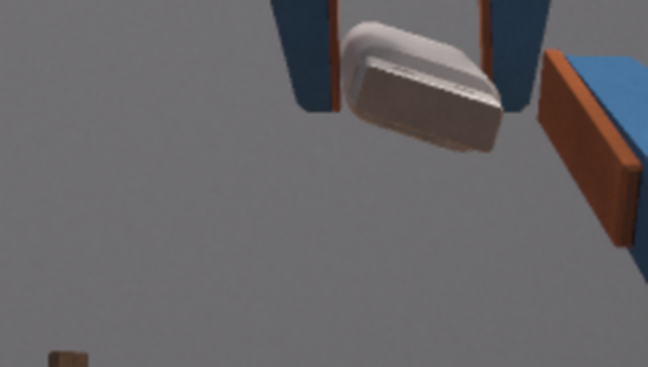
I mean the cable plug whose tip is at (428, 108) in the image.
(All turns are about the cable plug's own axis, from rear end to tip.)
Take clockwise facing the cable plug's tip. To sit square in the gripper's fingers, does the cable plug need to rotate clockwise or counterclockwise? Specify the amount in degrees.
Counterclockwise, 18°
